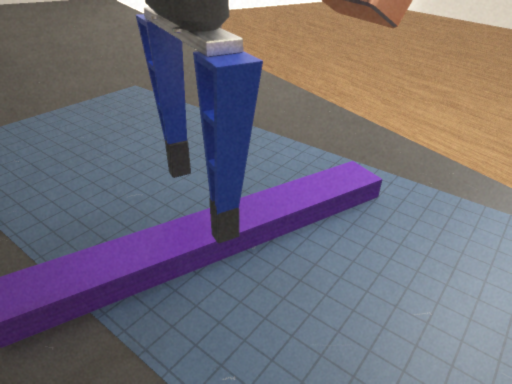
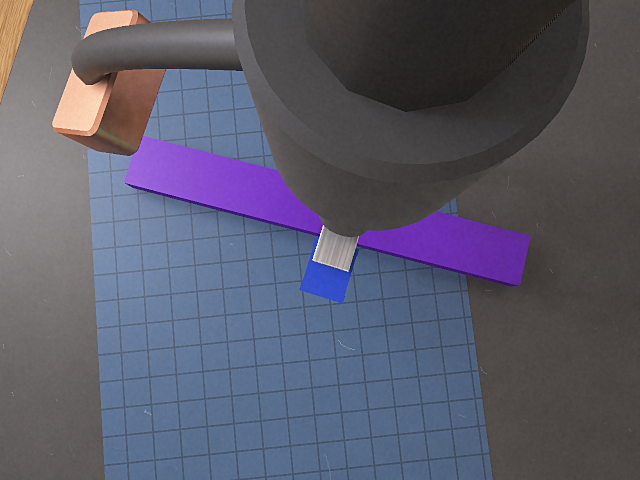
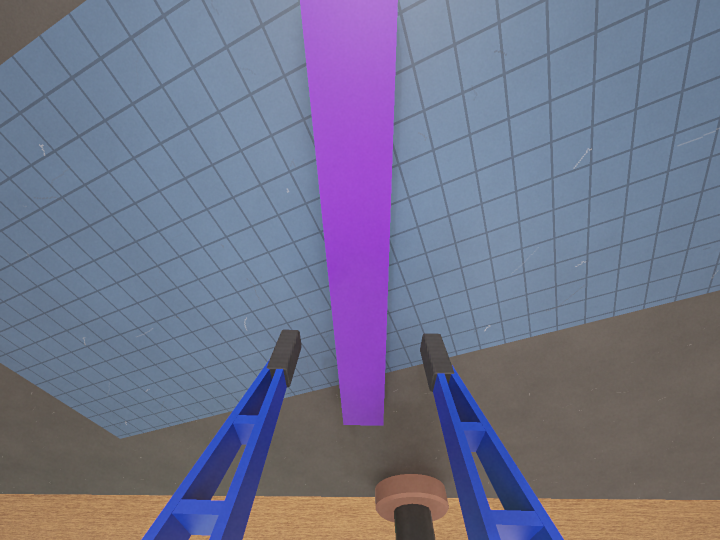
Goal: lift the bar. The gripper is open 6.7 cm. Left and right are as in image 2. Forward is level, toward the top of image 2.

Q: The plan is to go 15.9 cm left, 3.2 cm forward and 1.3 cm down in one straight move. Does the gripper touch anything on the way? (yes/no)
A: no
